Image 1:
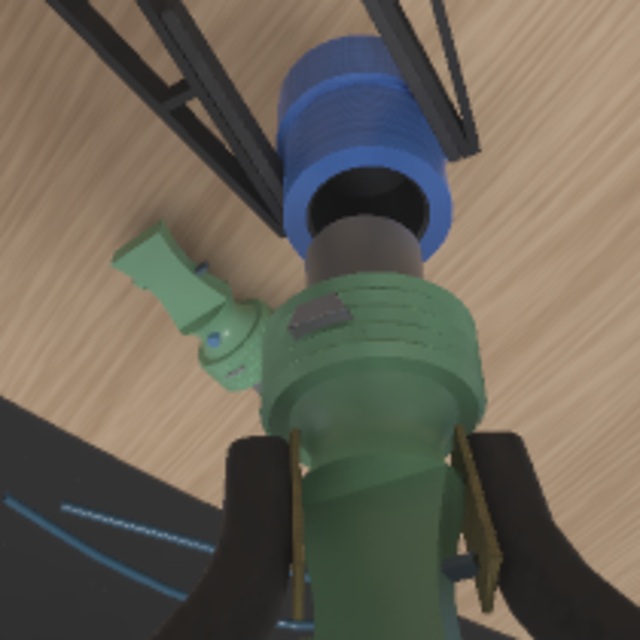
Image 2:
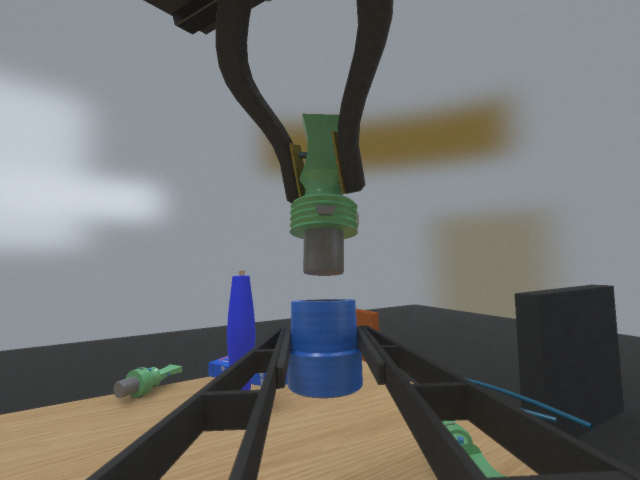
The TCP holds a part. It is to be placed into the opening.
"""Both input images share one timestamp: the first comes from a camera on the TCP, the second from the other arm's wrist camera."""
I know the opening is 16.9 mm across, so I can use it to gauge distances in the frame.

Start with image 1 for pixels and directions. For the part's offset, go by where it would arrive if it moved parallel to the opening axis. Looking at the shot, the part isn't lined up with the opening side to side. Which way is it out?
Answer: Left

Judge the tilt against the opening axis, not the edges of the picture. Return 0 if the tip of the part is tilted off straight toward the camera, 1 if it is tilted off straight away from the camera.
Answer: 0

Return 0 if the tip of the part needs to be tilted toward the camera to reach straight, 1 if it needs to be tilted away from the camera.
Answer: 1

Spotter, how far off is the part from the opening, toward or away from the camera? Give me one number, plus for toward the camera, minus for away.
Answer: +1.5 mm

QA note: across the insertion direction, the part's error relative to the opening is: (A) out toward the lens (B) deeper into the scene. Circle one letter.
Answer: A
